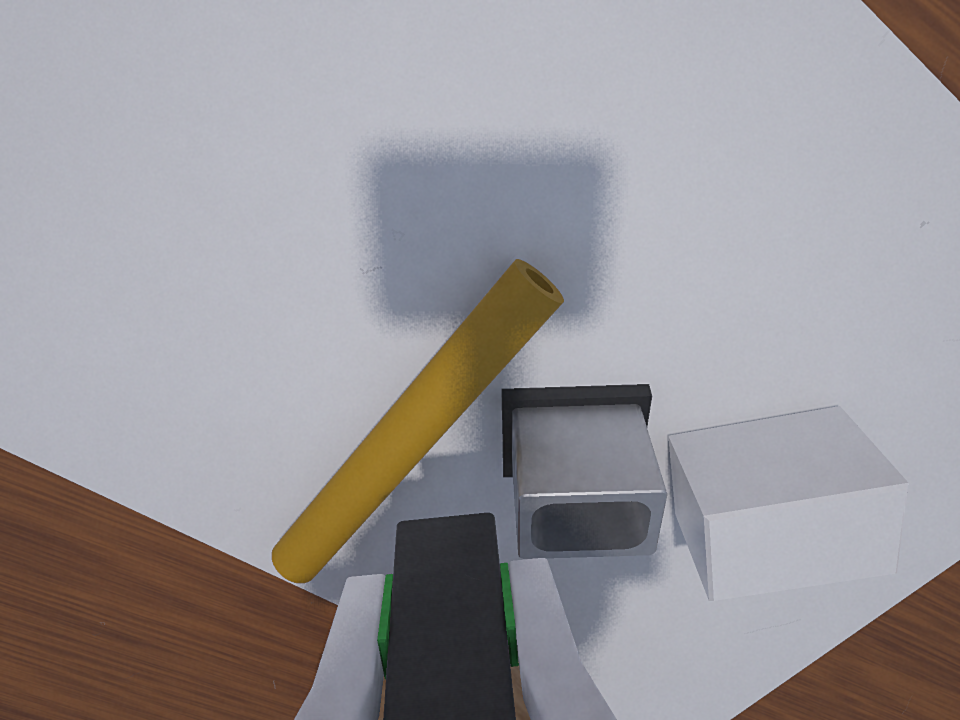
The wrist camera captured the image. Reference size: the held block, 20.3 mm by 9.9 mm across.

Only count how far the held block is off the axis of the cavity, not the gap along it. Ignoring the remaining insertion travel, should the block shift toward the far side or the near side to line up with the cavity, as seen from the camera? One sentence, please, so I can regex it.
It should shift toward the far side.
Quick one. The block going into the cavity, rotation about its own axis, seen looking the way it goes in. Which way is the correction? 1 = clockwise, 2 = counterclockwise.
1
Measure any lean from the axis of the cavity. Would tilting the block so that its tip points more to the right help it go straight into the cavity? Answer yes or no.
yes
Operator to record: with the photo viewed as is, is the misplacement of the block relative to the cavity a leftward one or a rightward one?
Leftward
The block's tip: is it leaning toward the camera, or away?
away
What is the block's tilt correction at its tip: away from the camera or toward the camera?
The tip needs 5° toward the camera.
